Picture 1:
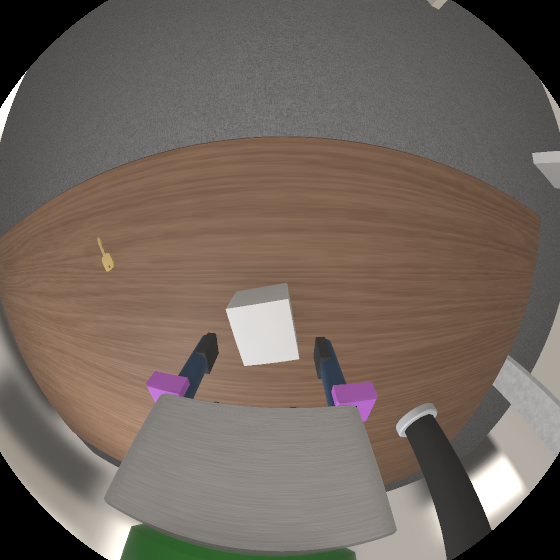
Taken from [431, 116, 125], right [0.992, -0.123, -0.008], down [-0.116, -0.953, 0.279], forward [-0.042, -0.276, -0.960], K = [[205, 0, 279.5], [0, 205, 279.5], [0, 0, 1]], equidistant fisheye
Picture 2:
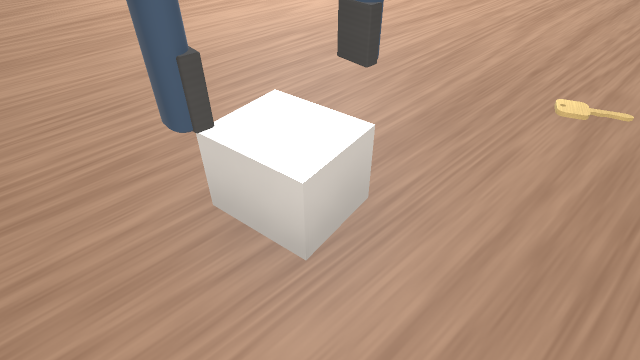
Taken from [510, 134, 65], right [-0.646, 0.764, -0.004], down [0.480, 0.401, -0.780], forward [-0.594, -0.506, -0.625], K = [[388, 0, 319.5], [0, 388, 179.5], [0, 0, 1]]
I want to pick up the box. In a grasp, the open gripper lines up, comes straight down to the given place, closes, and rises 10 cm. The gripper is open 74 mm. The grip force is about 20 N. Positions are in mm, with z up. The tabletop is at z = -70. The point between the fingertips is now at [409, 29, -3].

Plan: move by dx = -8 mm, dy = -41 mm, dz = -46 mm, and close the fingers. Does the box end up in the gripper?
No.

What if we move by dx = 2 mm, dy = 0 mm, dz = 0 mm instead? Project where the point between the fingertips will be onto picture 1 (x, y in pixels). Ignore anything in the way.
[268, 346]

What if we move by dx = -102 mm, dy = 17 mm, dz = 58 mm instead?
[107, 373]

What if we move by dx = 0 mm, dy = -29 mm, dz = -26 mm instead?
[272, 356]

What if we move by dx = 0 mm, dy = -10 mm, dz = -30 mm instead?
[269, 336]

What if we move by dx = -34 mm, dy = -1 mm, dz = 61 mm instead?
[197, 410]

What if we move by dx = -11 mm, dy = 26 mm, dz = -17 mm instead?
[247, 307]
